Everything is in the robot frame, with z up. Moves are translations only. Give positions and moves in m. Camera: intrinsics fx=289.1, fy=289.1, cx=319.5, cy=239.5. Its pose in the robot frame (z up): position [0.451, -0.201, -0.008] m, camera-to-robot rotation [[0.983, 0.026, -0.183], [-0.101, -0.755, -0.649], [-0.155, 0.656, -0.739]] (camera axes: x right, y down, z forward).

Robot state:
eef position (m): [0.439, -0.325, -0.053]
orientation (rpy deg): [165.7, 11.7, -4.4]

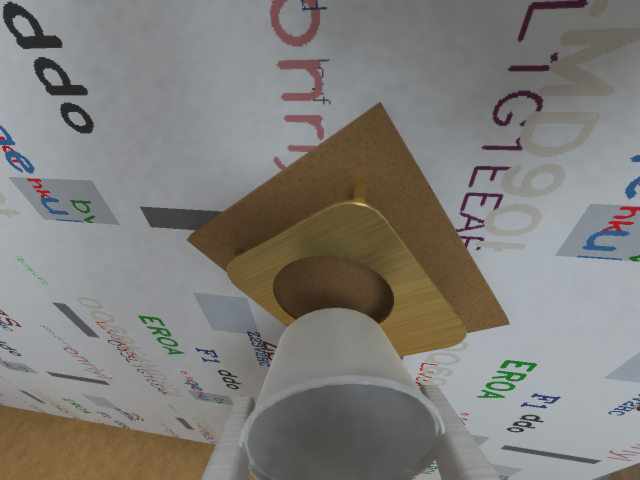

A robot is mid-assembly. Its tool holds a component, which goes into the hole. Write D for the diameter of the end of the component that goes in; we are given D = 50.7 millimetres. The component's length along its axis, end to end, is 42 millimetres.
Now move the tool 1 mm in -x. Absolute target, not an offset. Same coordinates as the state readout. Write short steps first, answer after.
Now at [0.439, -0.325, -0.053]
Move by [-0.001, 0.000, 0.000]
x: 0.439 - 0.001 = 0.438
y: -0.325 + 0.000 = -0.325
z: -0.053 + 0.000 = -0.053
=> [0.438, -0.325, -0.053]
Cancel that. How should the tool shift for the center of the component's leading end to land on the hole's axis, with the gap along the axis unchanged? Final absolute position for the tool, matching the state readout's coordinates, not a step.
[0.436, -0.319, -0.053]
